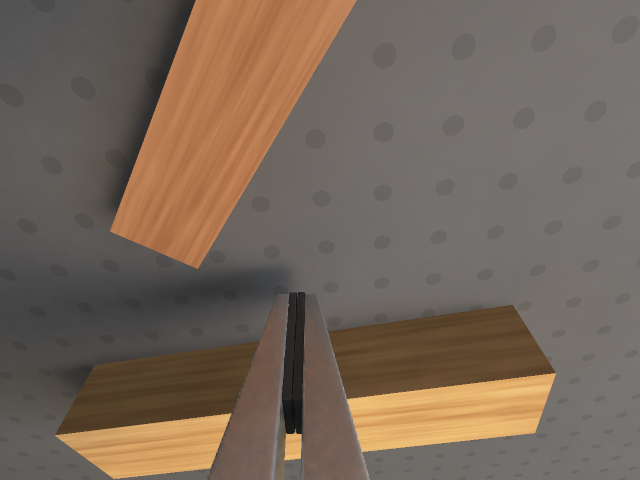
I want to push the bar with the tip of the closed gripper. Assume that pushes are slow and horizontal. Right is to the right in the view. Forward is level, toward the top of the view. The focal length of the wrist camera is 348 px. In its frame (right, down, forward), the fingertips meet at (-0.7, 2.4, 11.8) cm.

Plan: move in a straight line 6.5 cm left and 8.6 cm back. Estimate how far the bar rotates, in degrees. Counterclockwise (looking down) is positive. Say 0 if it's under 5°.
24

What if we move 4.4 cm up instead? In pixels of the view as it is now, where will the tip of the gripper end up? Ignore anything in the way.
(292, 451)
